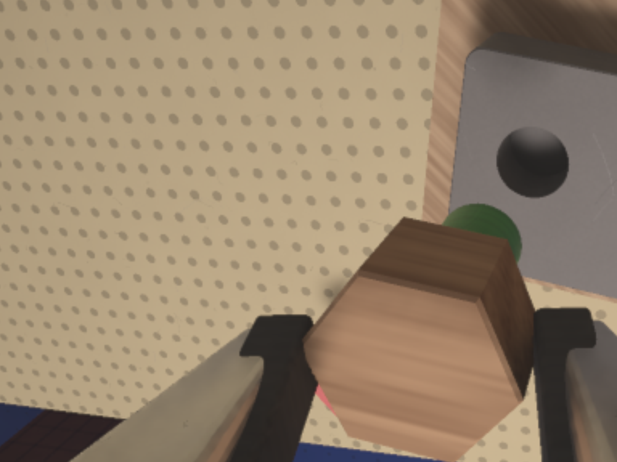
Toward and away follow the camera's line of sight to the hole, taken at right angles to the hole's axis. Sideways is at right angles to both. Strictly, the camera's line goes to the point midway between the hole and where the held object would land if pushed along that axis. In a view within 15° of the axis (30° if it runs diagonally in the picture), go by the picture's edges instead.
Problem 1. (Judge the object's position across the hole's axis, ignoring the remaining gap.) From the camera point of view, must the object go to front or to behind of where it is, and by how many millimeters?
To behind, 1 mm

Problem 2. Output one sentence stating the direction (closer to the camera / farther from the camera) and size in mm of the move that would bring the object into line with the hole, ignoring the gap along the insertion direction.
Move it 1 mm farther from the camera.

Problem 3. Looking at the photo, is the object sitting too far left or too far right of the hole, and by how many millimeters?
Too far left, 1 mm

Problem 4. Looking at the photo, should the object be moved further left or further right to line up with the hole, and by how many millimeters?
Further right, 1 mm

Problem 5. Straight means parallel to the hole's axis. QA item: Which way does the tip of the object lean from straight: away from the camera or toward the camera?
The tip leans 3° away from the camera.
